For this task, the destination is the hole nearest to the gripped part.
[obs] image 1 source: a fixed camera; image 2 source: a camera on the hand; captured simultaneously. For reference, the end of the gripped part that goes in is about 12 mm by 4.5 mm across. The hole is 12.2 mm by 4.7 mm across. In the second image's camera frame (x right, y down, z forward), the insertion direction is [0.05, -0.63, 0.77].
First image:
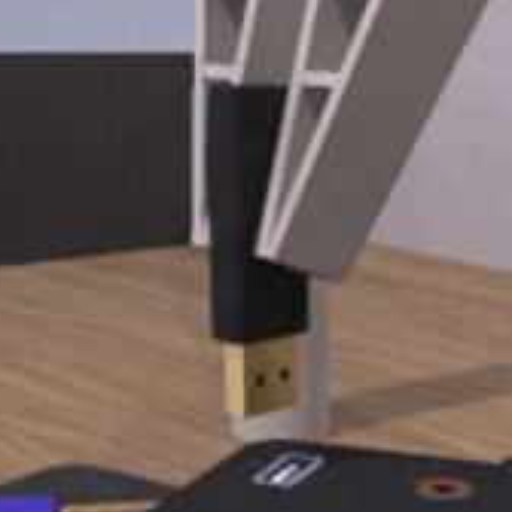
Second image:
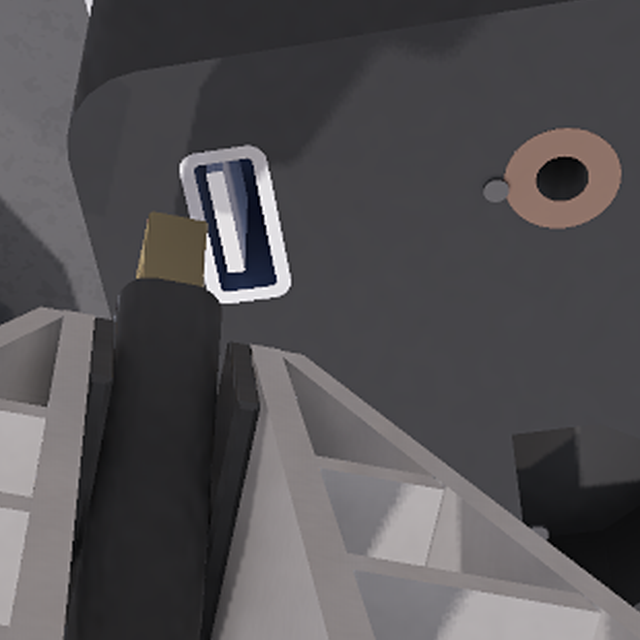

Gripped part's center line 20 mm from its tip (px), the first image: (260, 284)
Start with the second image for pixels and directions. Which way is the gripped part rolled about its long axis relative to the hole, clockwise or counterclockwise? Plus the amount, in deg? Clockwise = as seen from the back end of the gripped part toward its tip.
22 deg clockwise
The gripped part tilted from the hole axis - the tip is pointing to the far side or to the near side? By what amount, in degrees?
1 deg to the far side
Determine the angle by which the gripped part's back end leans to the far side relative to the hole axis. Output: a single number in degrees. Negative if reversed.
-1
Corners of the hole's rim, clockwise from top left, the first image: (259, 480), (290, 456), (317, 460), (287, 483)
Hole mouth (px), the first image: (288, 469)
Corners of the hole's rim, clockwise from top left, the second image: (192, 166), (251, 157), (278, 284), (221, 292)
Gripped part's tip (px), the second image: (165, 280)
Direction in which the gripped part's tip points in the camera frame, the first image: [-0.04, 0.94, 0.33]
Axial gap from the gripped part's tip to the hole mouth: 0.0091 m
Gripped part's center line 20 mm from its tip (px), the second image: (148, 439)
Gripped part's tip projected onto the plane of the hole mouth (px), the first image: (264, 463)
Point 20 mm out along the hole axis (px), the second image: (228, 375)
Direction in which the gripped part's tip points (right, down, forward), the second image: [0.06, -0.62, 0.78]
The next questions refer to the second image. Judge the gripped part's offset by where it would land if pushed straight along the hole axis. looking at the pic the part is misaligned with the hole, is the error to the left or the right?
to the left
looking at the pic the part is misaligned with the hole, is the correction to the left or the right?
to the right
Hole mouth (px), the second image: (236, 226)
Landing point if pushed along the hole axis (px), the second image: (171, 217)
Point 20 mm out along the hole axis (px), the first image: (286, 348)
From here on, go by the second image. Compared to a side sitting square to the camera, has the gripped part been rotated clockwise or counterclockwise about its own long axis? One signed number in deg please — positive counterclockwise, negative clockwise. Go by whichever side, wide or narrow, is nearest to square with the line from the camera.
-5
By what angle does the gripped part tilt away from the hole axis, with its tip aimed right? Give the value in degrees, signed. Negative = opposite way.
0
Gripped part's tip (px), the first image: (263, 409)
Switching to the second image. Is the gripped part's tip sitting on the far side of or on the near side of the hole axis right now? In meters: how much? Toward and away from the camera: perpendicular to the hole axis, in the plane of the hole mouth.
0.0005 m to the near side
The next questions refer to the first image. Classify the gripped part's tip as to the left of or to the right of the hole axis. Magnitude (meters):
0.0038 m left
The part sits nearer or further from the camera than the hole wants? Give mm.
Further, 3.6 mm.
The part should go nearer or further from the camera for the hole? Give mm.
Nearer, 3.6 mm.
